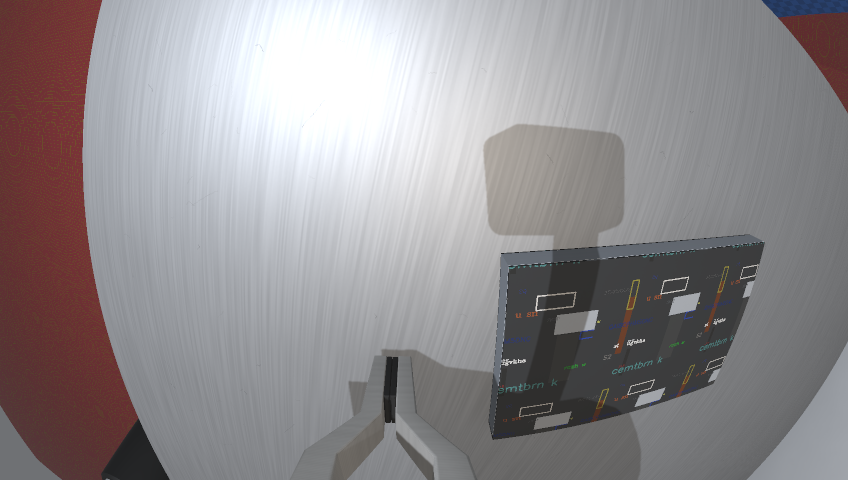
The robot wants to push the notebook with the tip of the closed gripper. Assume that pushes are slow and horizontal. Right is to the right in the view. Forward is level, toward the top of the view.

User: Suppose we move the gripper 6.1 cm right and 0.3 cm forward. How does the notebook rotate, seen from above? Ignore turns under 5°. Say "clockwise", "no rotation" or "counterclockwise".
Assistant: no rotation

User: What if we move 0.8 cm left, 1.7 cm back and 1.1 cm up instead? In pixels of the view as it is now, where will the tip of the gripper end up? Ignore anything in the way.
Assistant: (374, 417)

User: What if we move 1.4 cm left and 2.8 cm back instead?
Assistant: (366, 414)

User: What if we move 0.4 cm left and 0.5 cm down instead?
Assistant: (383, 362)

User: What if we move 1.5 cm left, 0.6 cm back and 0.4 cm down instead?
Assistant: (359, 373)
